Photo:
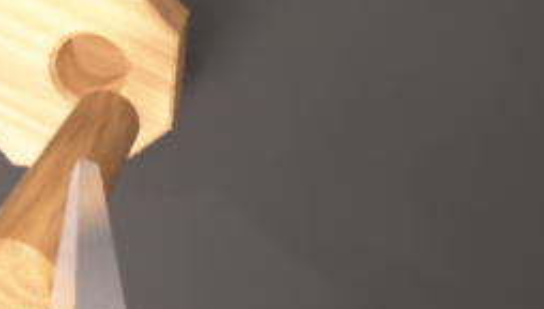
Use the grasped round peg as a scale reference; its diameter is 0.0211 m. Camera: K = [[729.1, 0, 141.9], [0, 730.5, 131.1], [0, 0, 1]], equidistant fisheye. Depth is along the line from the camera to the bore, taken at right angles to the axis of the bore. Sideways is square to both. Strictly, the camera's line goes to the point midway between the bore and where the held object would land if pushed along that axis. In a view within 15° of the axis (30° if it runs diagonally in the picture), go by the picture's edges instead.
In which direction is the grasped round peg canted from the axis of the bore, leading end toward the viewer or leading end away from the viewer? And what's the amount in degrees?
6° away
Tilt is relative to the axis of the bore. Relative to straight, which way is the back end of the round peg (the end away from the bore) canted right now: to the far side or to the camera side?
Camera side
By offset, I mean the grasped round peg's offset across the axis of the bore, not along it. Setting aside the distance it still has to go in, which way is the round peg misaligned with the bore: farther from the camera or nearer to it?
Farther
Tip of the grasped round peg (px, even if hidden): (107, 120)
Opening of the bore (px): (89, 70)
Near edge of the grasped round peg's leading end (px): (119, 97)
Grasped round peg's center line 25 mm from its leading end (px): (87, 153)
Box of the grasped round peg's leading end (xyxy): [79, 93, 134, 145]
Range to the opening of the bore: 22.4 cm
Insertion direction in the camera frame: [0.18, -0.47, 0.86]
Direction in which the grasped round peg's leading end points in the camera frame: [0.17, -0.38, 0.91]
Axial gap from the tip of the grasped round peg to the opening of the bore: 8.0 mm
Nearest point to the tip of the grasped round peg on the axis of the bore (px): (83, 81)
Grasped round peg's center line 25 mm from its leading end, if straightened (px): (87, 162)
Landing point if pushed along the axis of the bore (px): (112, 108)
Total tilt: 6°
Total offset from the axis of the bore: 14.2 mm
